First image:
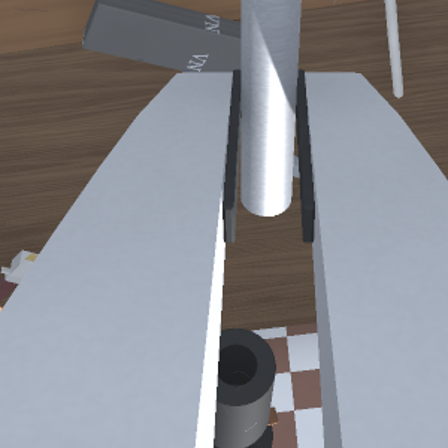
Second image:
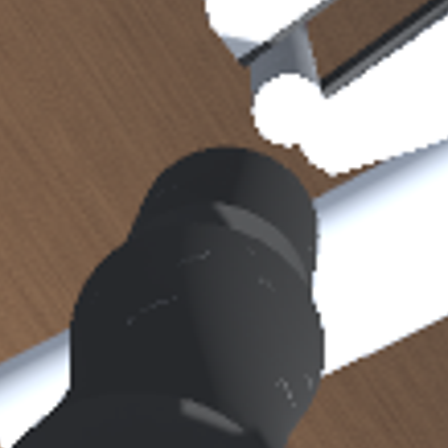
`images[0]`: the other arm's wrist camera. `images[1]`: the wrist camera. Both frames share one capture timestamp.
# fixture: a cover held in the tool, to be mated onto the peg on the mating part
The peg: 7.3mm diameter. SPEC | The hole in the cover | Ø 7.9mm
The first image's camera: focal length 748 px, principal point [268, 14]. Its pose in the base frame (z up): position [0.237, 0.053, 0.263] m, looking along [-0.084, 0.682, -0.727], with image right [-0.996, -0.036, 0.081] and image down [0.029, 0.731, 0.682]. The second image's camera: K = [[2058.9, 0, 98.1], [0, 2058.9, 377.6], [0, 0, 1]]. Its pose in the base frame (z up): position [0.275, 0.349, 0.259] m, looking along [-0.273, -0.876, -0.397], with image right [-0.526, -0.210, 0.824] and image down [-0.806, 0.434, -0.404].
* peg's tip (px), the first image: [266, 197]
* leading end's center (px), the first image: [236, 364]
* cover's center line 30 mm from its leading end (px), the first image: [229, 440]
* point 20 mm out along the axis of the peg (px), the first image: [263, 287]
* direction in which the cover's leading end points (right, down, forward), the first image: [0.07, -0.80, -0.59]
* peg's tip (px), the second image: [289, 110]
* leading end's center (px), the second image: [227, 234]
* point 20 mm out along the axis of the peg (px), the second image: [296, 158]
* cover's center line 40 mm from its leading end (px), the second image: [177, 413]
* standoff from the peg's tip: 48.3 mm
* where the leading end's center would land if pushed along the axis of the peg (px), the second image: [223, 101]
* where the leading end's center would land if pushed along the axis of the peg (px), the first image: [234, 172]
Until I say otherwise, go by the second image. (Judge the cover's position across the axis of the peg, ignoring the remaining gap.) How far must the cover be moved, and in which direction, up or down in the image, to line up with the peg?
0.8 mm down
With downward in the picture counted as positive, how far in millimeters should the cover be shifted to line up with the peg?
+0.8 mm
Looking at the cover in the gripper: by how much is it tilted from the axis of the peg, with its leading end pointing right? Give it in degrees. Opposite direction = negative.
5
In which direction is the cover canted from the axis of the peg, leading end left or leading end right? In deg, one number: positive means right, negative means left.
5
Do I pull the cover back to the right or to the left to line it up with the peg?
right
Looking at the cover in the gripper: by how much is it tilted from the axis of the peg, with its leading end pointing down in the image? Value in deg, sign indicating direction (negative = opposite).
0
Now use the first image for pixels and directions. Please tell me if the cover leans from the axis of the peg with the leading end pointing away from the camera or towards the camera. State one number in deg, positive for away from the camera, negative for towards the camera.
-4
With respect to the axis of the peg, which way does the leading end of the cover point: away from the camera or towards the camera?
towards
